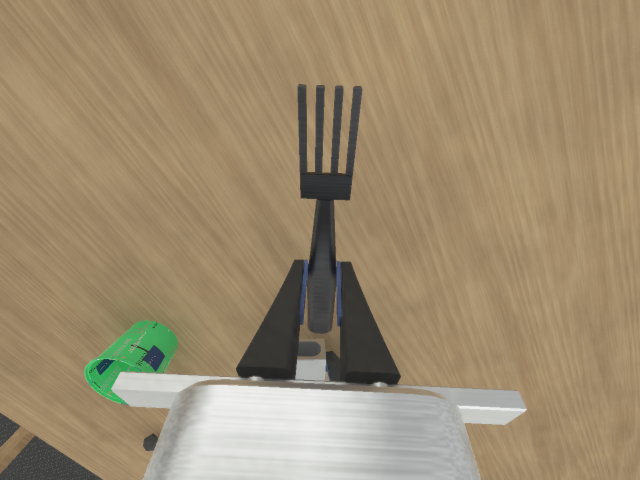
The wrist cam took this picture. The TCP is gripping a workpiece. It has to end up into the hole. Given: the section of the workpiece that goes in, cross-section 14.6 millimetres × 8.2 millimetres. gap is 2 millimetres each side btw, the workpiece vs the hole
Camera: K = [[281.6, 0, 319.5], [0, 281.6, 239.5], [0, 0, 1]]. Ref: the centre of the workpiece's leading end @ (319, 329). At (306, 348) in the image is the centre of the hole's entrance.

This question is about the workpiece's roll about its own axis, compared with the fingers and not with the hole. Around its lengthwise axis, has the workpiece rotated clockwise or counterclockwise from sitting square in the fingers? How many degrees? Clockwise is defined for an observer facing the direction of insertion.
0 degrees
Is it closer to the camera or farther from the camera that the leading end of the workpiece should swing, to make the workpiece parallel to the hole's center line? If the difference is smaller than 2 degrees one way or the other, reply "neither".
Closer
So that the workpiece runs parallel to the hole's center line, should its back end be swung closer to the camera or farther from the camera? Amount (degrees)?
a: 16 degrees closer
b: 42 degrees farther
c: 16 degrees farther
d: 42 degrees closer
c
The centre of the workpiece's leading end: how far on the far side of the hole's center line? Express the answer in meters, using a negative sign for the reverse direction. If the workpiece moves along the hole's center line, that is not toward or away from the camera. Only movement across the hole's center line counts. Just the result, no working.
-0.0041
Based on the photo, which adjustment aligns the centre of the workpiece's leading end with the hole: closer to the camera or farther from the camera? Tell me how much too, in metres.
Farther, 0.0041 m
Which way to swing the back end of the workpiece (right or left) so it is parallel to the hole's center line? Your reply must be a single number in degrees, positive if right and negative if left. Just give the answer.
0
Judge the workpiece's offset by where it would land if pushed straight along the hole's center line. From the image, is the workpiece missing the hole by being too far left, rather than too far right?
No
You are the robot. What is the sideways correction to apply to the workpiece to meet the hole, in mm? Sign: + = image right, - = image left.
-7.8 mm
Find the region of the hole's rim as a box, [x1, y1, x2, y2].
[292, 341, 321, 356]
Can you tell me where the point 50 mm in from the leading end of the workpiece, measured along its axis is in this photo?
(322, 274)
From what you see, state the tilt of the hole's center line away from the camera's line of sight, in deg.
42 degrees
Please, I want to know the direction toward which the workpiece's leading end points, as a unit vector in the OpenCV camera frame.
[-0.02, 0.74, 0.67]
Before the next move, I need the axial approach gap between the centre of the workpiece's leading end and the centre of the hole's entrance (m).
0.0202 m
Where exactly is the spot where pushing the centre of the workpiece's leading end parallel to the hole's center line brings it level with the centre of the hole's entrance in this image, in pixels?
(318, 354)
